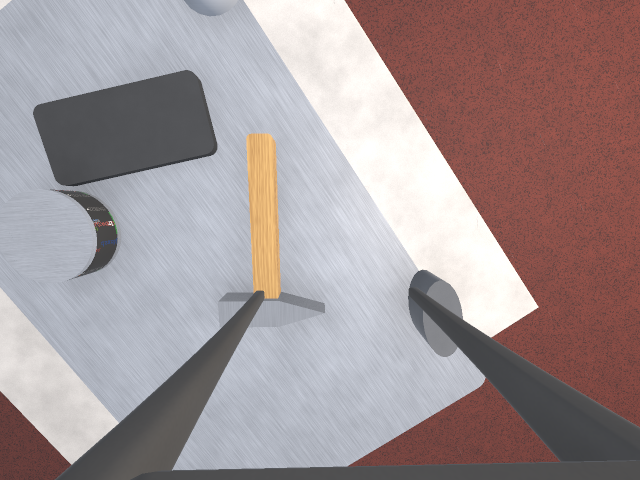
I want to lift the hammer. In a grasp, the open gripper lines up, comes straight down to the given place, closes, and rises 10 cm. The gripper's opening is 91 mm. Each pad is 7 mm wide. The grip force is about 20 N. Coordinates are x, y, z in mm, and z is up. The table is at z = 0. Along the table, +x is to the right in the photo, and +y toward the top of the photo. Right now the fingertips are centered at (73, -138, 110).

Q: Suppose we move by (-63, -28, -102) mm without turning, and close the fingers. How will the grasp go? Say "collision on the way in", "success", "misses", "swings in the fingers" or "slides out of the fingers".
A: success

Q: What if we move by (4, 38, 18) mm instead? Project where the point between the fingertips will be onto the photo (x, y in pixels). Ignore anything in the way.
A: (346, 236)

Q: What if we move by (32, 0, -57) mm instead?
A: (370, 271)

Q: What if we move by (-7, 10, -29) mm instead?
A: (324, 267)

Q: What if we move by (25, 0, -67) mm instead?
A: (360, 268)

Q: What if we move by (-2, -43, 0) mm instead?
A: (333, 356)

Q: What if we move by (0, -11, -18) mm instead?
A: (334, 299)

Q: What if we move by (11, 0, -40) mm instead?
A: (347, 276)

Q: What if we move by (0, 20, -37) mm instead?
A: (333, 251)
